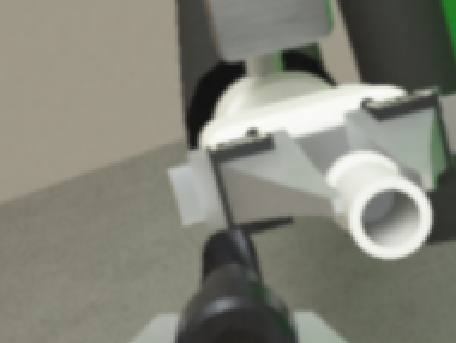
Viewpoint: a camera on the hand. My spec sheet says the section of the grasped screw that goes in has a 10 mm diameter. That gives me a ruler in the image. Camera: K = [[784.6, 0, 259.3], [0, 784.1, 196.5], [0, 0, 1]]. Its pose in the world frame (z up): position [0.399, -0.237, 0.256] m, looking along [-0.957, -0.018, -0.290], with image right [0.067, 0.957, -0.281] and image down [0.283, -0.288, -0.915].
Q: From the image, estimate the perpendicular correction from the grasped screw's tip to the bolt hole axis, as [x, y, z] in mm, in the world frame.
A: [0.5, 30.4, -3.7]

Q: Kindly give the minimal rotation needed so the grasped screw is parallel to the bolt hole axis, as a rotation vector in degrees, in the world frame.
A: [0, -4, -1]

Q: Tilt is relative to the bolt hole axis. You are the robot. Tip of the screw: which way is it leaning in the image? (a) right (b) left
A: b

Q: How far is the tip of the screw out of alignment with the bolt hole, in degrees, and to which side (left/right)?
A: 2 degrees, left

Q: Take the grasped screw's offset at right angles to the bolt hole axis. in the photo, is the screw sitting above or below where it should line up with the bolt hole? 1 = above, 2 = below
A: 2

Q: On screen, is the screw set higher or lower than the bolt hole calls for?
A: lower

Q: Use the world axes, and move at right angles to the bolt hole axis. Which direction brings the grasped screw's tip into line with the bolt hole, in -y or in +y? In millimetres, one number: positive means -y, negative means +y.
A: -30

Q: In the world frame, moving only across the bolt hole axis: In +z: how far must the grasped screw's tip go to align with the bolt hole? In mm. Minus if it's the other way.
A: -4

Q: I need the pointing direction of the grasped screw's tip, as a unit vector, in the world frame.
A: [-1.00, -0.01, -0.06]

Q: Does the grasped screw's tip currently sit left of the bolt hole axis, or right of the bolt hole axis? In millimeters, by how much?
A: 30 mm left

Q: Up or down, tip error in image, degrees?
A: Up 3°
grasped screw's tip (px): (229, 253)
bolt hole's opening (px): (390, 218)
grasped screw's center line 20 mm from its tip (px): (232, 291)
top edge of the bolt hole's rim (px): (391, 188)
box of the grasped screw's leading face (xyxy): [202, 228, 255, 279]
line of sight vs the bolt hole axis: 16 degrees
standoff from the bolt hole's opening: 6 mm
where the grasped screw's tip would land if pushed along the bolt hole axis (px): (229, 246)
